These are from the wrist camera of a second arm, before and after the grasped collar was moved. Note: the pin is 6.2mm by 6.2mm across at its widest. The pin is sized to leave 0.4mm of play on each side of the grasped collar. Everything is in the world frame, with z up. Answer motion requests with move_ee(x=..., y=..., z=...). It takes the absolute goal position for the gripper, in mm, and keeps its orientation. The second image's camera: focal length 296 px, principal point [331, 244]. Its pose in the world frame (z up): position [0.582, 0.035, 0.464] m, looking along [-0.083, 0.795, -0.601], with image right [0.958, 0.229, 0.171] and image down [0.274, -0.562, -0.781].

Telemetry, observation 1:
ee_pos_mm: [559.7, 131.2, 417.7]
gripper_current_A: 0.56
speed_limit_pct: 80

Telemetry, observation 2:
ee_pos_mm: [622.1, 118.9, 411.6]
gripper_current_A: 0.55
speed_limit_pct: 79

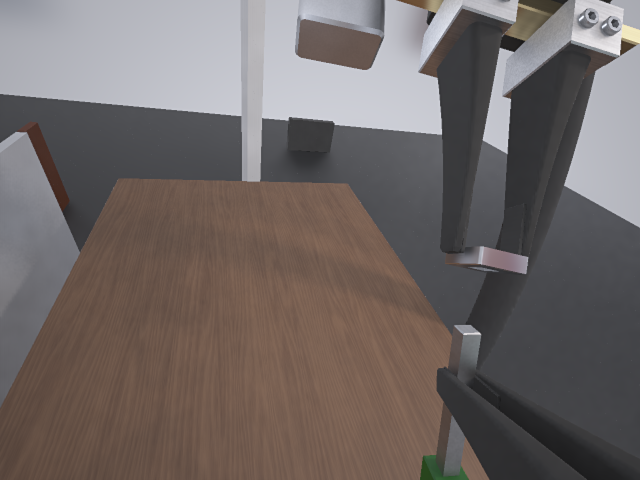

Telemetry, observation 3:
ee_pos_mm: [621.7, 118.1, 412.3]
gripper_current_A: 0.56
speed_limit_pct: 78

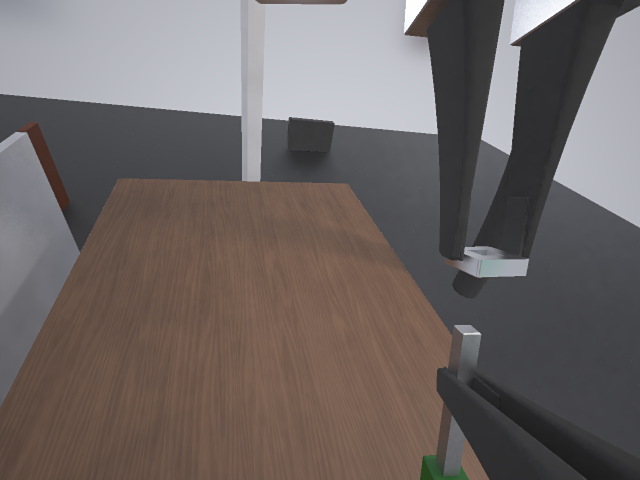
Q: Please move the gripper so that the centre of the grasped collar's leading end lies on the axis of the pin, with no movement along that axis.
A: move_ee(x=620.3, y=119.4, z=411.4)
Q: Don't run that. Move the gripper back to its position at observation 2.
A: move_ee(x=622.1, y=118.9, z=411.6)
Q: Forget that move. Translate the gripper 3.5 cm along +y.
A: move_ee(x=621.7, y=153.1, z=412.3)
